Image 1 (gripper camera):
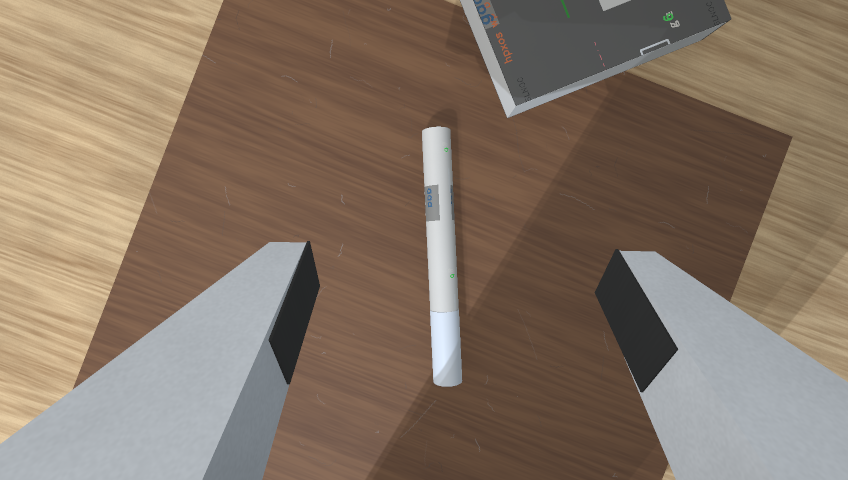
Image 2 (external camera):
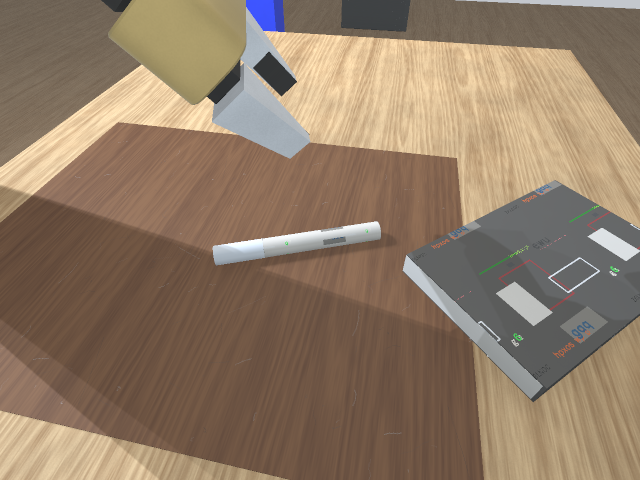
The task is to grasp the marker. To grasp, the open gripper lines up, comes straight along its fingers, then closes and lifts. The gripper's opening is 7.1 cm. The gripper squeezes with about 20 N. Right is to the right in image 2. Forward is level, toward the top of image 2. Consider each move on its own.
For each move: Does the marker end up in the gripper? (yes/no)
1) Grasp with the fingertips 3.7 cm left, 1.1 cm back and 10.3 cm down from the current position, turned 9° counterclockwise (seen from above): no
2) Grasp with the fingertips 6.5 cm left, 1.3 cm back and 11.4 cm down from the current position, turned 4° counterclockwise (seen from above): yes
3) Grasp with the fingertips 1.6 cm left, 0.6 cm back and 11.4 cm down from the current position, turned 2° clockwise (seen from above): yes
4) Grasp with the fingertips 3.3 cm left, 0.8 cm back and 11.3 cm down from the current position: yes
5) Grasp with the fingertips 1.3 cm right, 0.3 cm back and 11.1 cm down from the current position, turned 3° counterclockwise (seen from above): yes
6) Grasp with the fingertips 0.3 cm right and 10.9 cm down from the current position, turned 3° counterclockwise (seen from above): yes
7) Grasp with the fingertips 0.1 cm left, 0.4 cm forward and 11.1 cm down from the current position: yes
